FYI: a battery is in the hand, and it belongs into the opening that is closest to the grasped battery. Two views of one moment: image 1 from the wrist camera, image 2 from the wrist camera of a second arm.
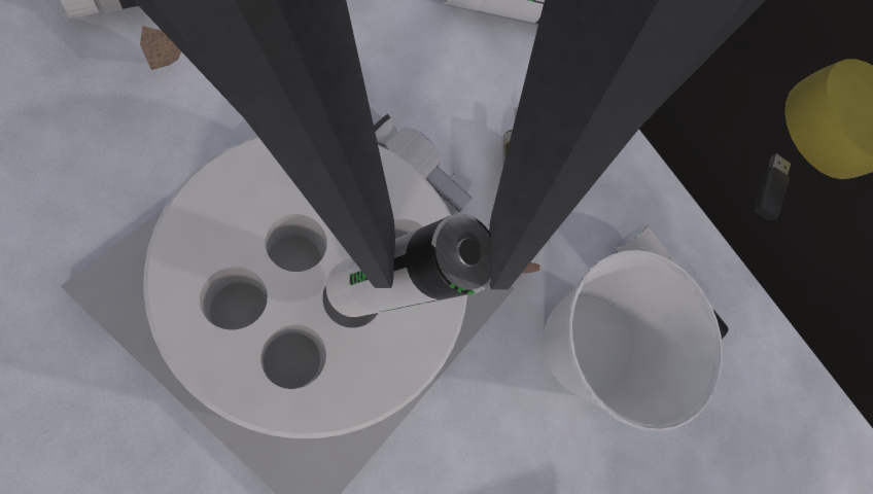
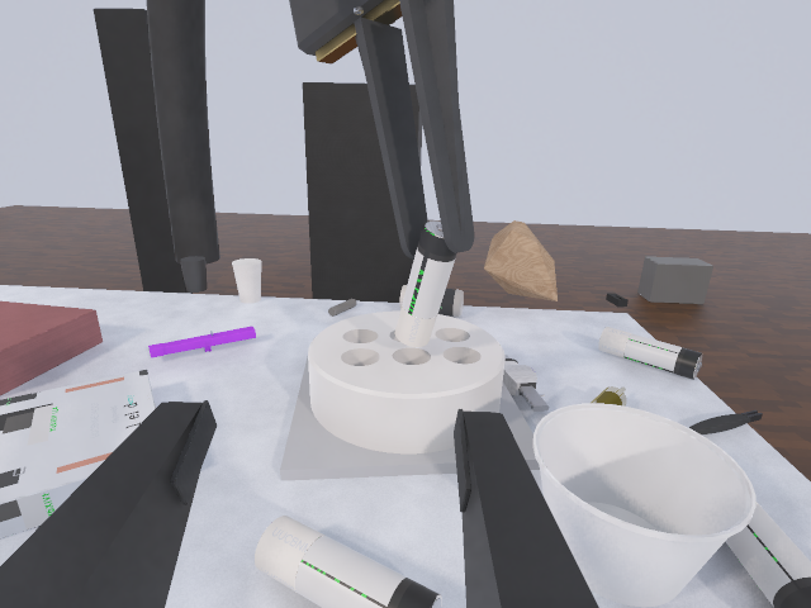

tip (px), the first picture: (352,288)
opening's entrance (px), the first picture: (352,297)
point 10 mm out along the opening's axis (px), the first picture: (356,293)
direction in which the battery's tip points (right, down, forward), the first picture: [-0.55, 0.19, 0.81]
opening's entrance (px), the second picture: (411,356)
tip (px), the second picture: (412,336)
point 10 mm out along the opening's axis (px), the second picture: (412,340)
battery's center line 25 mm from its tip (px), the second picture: (422,301)
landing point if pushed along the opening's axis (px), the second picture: (411,354)
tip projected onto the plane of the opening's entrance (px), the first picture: (348,293)
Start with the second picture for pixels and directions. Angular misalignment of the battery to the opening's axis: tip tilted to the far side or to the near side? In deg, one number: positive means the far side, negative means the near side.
12
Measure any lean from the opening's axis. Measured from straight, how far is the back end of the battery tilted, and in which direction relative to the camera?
12°, toward the camera
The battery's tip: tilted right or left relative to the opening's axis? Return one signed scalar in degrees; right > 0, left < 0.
-12
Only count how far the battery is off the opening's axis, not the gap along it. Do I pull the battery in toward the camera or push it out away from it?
Pull it in toward the camera, 2.2 mm.
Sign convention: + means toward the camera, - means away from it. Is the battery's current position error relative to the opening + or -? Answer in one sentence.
The error is -.
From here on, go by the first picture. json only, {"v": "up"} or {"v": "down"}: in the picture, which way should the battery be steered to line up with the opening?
{"v": "down"}
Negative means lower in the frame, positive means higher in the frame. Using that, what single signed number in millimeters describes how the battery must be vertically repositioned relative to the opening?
-1.5 mm
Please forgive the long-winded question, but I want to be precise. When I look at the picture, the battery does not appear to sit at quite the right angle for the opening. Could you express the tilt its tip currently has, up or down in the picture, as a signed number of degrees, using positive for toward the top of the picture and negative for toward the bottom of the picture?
+2°
